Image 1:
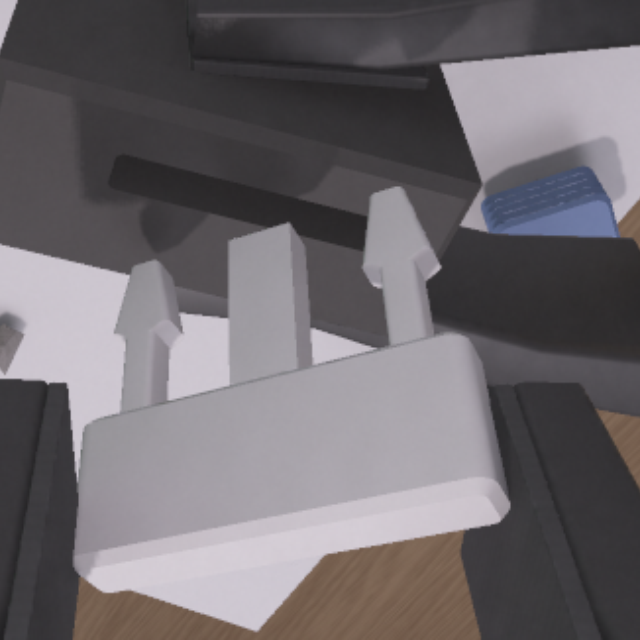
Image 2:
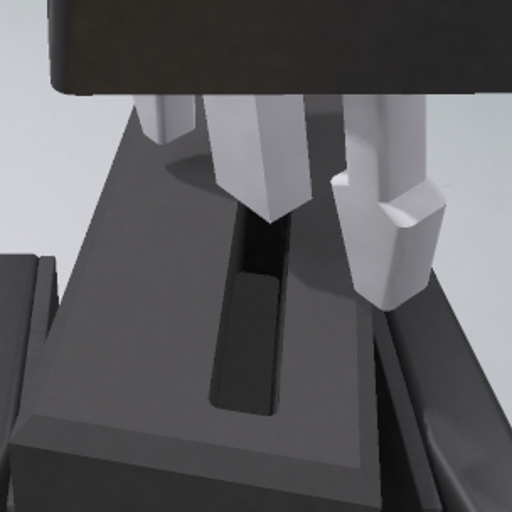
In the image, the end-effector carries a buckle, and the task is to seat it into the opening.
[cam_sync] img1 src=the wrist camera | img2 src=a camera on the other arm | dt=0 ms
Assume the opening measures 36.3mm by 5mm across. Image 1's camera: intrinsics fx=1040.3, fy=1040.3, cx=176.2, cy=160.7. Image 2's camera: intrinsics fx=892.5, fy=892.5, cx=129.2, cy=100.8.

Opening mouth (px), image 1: [265, 209]
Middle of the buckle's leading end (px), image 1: [267, 240]
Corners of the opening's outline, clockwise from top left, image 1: [117, 152], [422, 230], [405, 261], [106, 187]
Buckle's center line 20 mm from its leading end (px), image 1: [272, 398]
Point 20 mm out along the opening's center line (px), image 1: [273, 333]
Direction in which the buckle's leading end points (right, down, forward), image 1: [0.03, -0.71, 0.70]
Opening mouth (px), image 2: [260, 246]
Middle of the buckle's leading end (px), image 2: [263, 195]
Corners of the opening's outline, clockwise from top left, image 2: [248, 131], [296, 137], [278, 418], [206, 406]
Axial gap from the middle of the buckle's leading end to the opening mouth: 5.4 mm
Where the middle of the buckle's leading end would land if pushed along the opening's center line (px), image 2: [258, 245]
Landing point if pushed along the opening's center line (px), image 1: [265, 209]
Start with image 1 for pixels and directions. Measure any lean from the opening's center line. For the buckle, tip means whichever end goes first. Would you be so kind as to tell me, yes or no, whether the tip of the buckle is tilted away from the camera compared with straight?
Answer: No
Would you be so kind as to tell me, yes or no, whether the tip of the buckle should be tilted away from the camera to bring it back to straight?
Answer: Yes
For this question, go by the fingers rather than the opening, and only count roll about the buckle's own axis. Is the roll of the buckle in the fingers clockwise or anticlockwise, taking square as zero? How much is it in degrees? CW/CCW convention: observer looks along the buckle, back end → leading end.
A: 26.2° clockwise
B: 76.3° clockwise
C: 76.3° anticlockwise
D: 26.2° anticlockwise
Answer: D
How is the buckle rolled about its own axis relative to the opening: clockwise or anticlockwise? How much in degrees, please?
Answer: 43.1° anticlockwise
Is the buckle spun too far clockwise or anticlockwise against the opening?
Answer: anticlockwise
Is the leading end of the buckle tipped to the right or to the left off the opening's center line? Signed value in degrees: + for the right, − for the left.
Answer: 1.2
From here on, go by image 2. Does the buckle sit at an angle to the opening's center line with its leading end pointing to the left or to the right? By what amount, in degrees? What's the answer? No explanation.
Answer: 10.1° right
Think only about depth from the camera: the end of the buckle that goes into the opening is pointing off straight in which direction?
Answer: Away from the camera
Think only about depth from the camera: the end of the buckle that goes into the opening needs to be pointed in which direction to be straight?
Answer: Toward the camera
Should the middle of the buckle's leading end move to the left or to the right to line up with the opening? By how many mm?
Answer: 0.2 mm right
